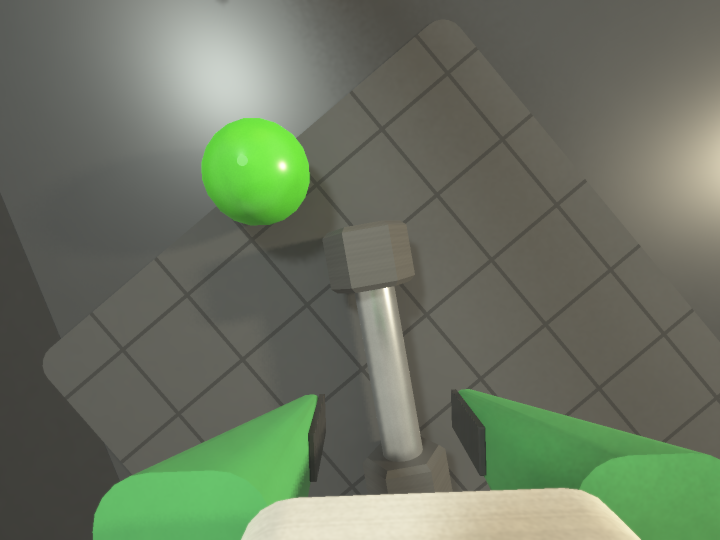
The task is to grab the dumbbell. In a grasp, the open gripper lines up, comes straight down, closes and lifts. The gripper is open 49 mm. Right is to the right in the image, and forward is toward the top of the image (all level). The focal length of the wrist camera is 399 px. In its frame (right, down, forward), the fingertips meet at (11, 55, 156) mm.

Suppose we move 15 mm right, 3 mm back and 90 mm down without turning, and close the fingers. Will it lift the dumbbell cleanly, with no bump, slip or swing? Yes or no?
Yes
